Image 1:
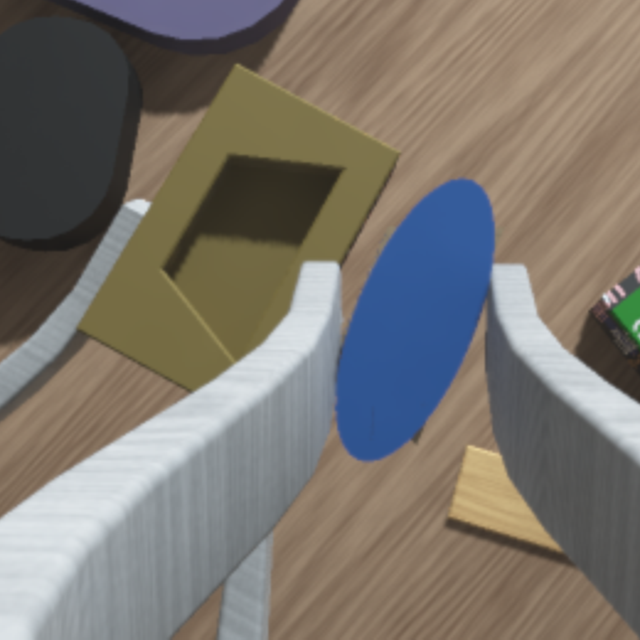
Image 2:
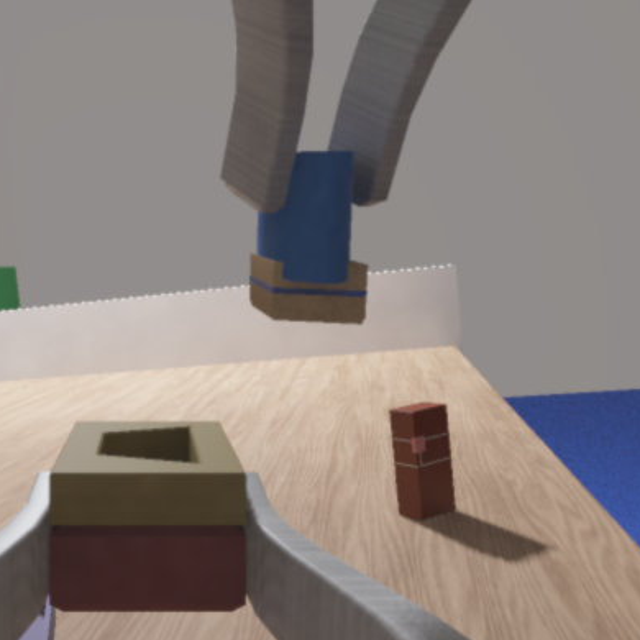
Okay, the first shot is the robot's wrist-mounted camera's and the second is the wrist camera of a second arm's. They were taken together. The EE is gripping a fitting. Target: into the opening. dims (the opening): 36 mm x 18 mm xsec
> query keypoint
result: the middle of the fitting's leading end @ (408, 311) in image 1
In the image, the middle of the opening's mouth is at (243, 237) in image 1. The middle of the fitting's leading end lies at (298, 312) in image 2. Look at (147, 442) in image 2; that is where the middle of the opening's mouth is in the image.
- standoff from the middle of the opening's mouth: 25.4 mm
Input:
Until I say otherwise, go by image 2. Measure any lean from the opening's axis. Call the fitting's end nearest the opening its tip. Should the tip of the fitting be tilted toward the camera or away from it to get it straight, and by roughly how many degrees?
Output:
Toward the camera, 6.4°
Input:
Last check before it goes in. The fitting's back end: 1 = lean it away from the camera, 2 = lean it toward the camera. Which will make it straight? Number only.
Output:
1
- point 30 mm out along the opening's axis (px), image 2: (147, 288)
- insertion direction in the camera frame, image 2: [0.00, 1.00, 0.06]
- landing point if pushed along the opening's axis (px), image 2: (297, 443)
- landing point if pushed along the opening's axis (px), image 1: (395, 323)
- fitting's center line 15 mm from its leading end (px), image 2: (301, 233)
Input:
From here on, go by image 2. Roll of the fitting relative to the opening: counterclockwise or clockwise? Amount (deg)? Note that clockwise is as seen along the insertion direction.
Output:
5.4° counterclockwise
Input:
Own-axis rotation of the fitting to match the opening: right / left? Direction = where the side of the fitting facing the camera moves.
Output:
left
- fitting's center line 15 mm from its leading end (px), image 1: (412, 314)
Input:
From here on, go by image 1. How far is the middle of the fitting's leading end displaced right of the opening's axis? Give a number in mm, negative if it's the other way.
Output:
25.4
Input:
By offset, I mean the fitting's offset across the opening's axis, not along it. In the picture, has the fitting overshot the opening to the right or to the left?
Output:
It has overshot to the right.
